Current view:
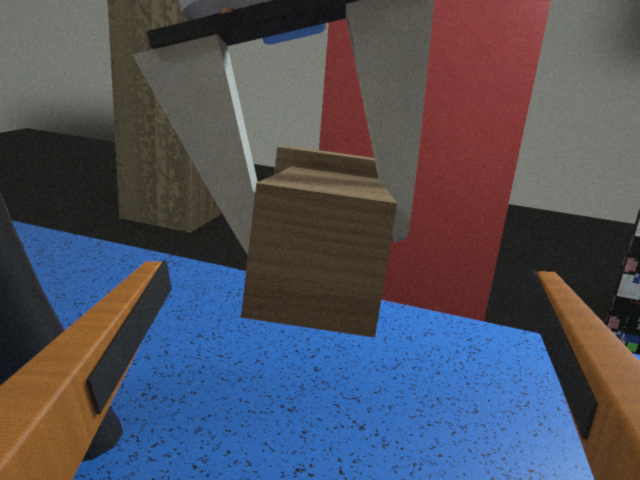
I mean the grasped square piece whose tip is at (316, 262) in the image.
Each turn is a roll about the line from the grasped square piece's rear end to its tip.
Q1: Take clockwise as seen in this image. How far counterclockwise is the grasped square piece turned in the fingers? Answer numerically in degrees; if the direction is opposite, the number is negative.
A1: -20
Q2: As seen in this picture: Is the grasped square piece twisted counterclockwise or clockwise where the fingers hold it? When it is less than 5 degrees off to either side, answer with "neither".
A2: Clockwise
